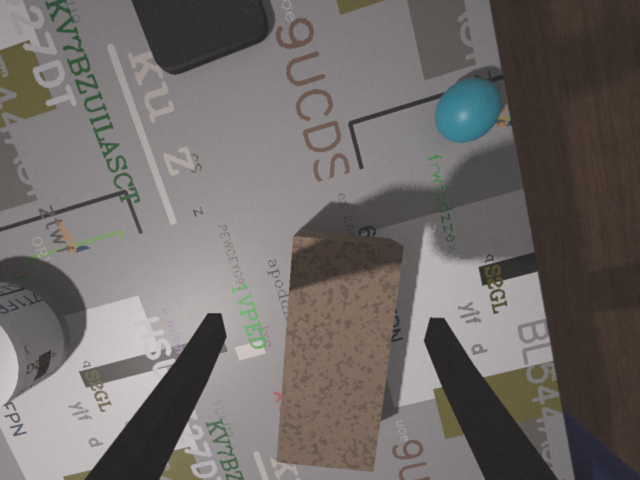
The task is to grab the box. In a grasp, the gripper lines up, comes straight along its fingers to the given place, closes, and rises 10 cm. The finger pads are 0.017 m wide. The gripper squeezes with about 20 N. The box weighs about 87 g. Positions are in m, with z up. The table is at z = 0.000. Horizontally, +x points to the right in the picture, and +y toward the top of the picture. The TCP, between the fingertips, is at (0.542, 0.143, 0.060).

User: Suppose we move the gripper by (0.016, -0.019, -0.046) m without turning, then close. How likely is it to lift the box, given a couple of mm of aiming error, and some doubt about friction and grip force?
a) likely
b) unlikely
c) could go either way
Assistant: a

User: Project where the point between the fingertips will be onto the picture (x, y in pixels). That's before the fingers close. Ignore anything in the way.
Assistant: (347, 321)

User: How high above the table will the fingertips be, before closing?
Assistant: 0.014 m

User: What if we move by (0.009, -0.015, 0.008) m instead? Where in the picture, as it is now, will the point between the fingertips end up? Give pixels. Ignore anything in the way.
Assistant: (343, 364)

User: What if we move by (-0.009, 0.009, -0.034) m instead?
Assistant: (310, 289)

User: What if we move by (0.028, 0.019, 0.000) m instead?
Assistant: (380, 292)

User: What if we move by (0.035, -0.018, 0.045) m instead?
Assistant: (423, 435)
